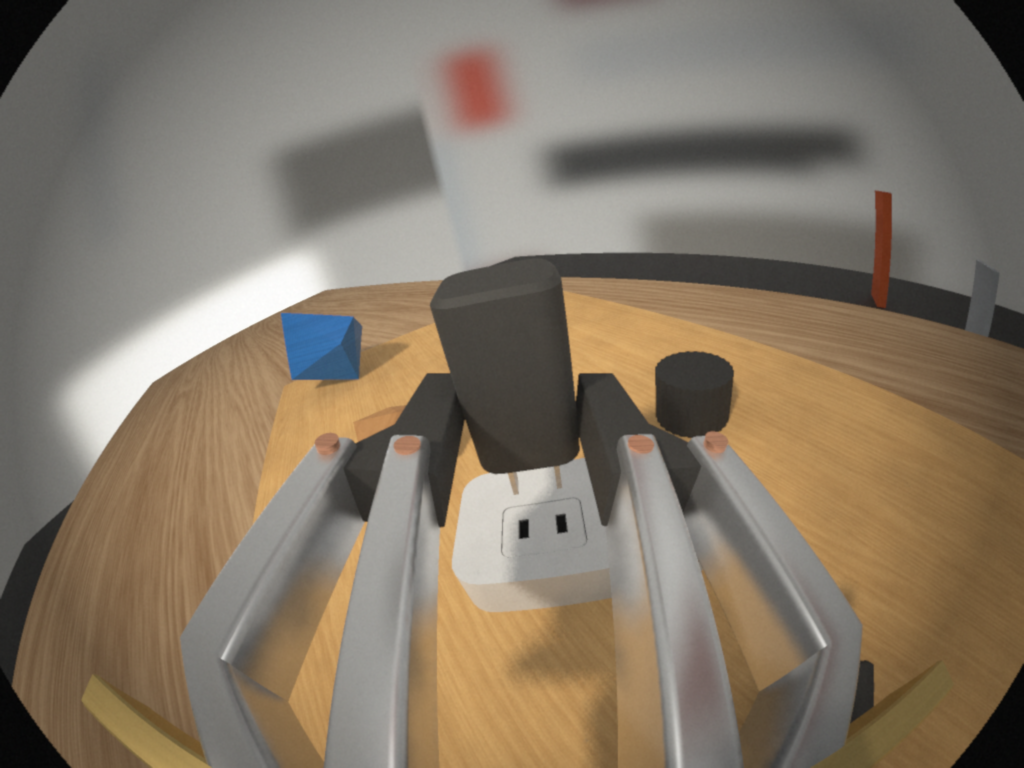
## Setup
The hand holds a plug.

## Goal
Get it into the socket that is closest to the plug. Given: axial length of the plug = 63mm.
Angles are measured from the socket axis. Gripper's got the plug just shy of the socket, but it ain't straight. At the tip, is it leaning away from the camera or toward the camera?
Away

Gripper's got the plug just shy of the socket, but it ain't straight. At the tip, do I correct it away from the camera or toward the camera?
Toward

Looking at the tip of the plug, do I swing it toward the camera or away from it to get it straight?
Toward

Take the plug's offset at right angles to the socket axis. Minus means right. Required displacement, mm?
1.6 mm

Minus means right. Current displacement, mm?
-1.6 mm

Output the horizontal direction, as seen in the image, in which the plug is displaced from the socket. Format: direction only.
right
